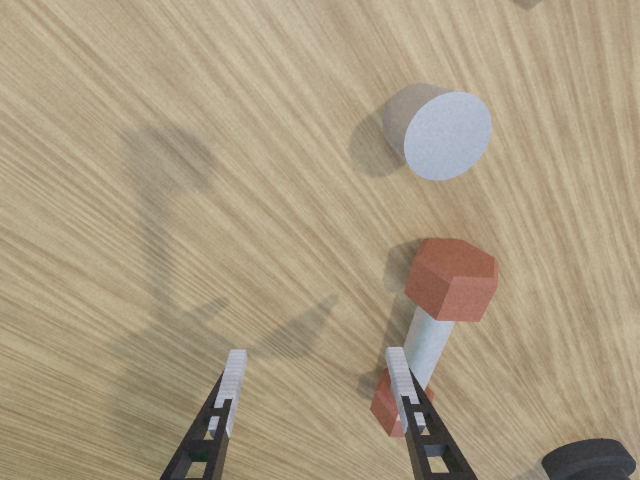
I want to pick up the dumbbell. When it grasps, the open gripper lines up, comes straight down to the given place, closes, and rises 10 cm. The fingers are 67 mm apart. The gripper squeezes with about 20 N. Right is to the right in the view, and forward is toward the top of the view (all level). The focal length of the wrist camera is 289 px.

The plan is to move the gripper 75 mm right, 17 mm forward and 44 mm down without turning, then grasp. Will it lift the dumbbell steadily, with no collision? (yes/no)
no

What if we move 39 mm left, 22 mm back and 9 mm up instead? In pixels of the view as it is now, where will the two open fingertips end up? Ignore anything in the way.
(171, 399) and (306, 396)

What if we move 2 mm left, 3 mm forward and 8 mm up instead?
(239, 363) and (386, 361)

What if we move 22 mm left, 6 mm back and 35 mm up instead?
(174, 442) and (346, 439)

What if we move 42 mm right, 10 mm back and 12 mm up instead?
(335, 388) and (477, 385)
